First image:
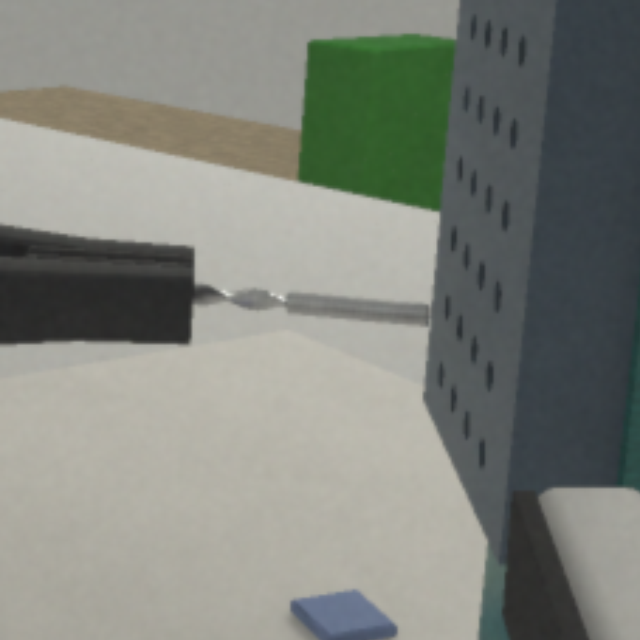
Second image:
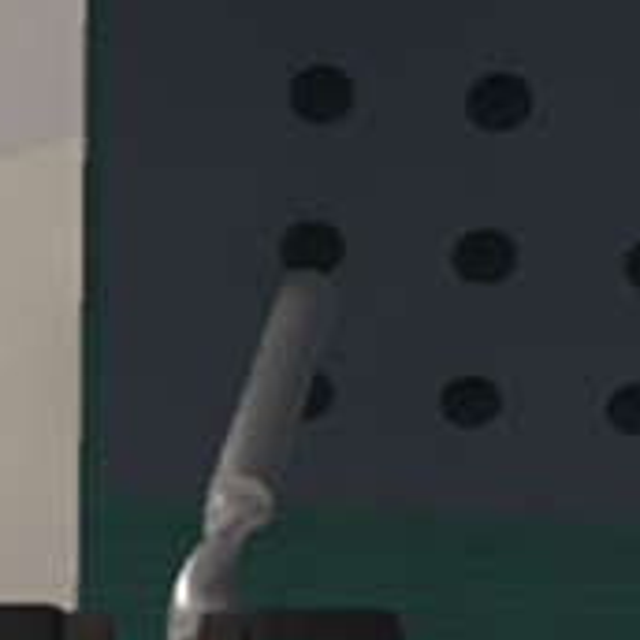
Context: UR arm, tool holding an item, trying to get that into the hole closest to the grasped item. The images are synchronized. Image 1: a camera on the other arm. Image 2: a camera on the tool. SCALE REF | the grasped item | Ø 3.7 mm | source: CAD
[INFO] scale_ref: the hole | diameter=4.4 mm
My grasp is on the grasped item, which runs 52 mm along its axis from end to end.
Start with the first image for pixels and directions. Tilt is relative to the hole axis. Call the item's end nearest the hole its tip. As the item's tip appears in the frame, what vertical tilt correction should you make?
Tip tilted up

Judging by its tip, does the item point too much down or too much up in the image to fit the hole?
down

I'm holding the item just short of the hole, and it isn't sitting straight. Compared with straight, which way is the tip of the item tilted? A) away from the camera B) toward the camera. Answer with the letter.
B

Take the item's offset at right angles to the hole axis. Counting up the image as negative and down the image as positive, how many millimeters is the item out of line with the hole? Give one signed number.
+1.5 mm
